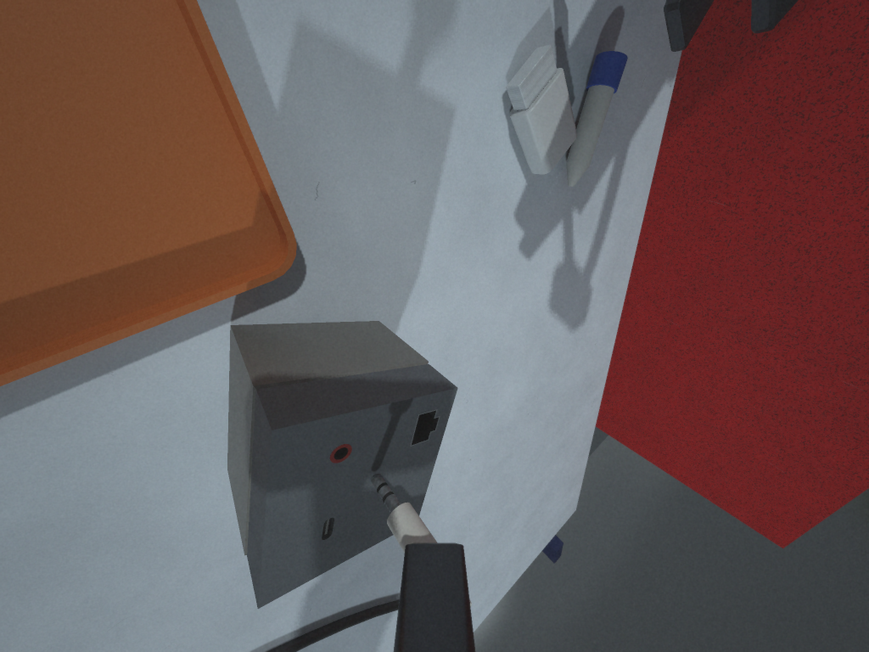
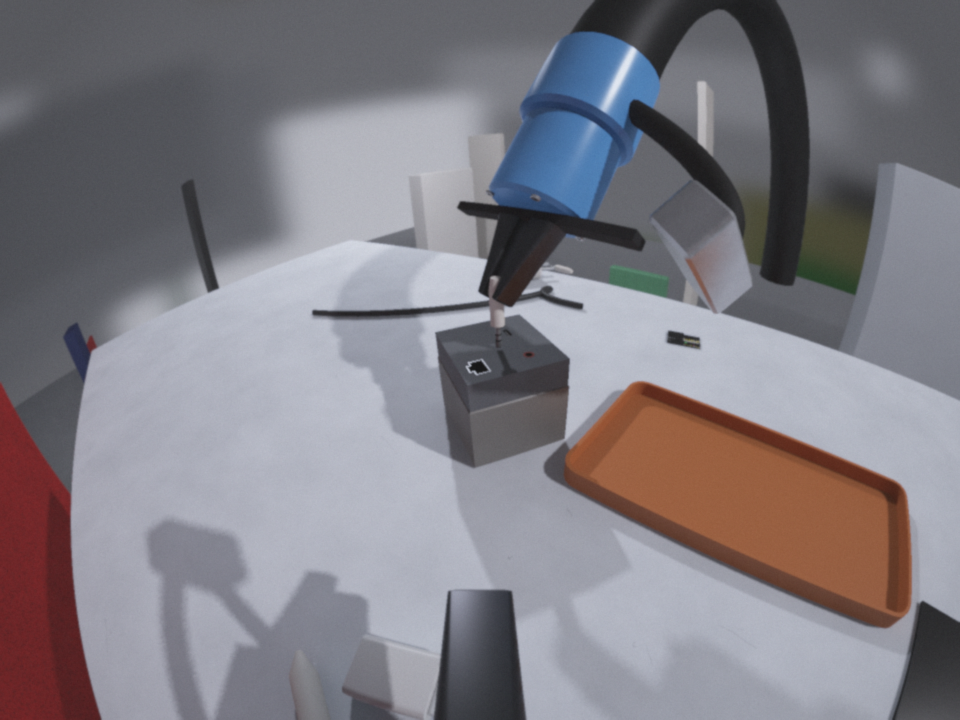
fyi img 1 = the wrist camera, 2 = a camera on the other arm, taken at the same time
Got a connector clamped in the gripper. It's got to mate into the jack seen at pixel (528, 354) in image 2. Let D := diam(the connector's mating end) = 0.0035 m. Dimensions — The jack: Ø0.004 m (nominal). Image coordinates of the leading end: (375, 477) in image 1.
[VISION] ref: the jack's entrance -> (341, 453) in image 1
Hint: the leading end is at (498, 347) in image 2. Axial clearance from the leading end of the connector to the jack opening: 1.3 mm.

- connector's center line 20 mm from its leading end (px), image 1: (411, 532)
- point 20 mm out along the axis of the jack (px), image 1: (375, 513)
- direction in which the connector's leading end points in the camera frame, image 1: [-0.60, -0.40, 0.69]
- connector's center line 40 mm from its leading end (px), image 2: (495, 278)
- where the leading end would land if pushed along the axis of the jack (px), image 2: (498, 349)
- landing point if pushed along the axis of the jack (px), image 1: (373, 473)

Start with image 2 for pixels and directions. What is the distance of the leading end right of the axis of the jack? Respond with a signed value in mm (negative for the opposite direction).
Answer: -16.3

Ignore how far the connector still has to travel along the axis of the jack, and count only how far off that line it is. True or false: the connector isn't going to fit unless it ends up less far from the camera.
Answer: True

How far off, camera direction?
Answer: 6.8 mm too far from the camera.
